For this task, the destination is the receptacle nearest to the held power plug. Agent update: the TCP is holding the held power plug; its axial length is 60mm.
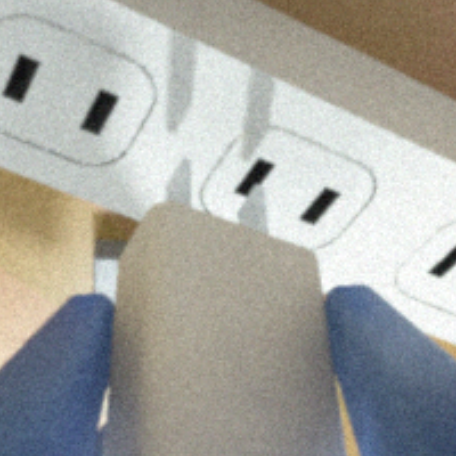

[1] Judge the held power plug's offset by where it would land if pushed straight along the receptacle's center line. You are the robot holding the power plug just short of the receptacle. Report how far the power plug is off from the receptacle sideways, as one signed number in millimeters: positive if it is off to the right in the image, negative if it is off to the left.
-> -11 mm
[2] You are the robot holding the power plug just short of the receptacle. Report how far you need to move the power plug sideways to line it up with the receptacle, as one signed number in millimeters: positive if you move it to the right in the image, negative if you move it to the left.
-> +11 mm
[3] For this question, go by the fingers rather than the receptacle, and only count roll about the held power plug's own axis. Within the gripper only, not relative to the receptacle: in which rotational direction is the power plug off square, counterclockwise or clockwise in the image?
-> Clockwise
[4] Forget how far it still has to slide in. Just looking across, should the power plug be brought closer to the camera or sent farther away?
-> farther away
